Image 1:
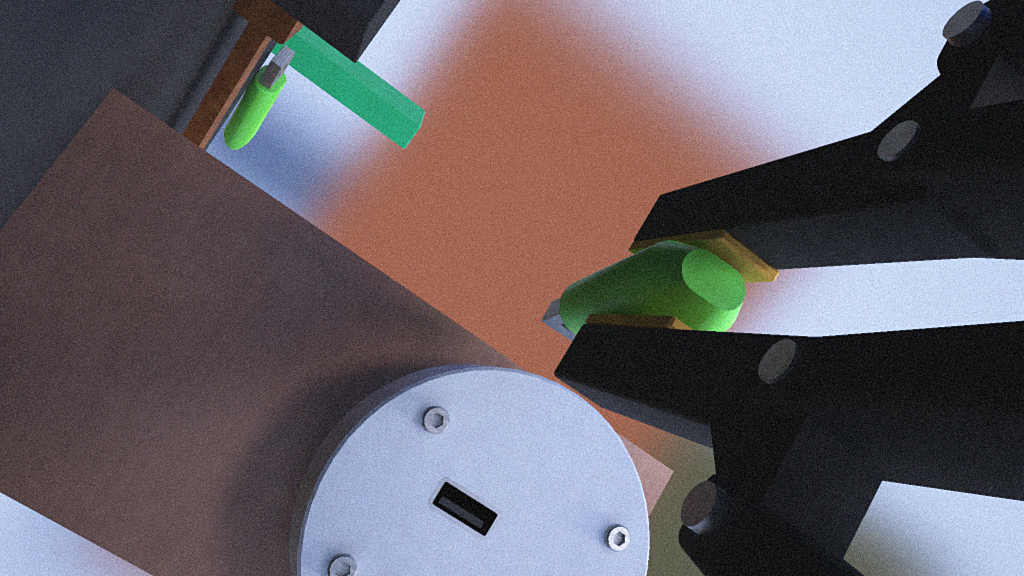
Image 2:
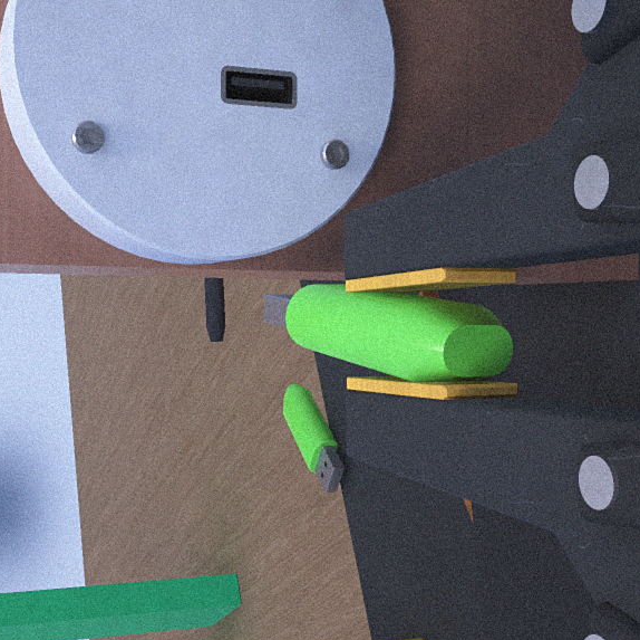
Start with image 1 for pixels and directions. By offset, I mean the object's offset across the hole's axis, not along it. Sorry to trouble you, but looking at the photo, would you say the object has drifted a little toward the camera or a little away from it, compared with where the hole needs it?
away
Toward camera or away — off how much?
7.9 mm away from the camera.
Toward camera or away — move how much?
7.9 mm toward the camera.
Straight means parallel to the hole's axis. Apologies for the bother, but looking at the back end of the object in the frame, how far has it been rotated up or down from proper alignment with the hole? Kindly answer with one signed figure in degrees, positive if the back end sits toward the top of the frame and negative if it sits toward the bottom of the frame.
+7°
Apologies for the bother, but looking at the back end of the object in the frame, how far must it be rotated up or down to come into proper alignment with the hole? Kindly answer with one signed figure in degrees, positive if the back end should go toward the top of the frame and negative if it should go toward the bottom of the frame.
-7°
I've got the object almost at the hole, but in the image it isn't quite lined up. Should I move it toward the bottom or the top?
bottom
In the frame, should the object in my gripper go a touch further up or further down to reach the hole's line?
down
